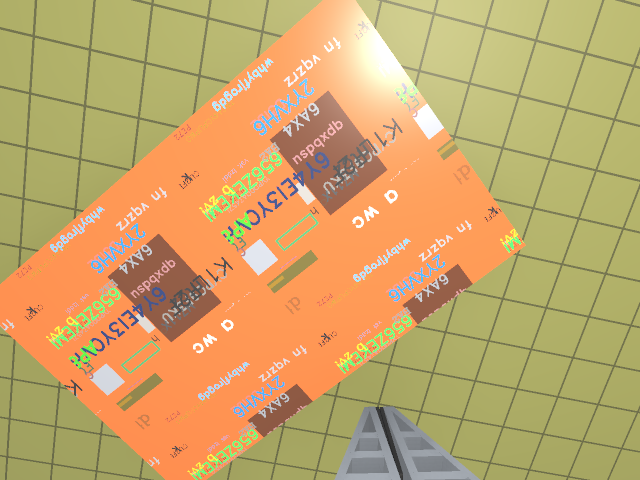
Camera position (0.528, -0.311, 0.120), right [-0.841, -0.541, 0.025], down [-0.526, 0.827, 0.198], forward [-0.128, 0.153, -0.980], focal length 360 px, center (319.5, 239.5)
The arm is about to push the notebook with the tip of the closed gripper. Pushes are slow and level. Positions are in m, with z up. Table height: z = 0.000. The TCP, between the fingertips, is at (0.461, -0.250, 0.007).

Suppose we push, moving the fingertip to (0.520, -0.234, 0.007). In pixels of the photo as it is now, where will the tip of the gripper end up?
(212, 372)

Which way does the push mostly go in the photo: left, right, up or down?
left

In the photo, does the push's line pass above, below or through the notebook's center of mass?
Below it

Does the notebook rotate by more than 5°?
Yes.

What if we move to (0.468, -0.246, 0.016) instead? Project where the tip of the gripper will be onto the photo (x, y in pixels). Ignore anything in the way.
(360, 436)
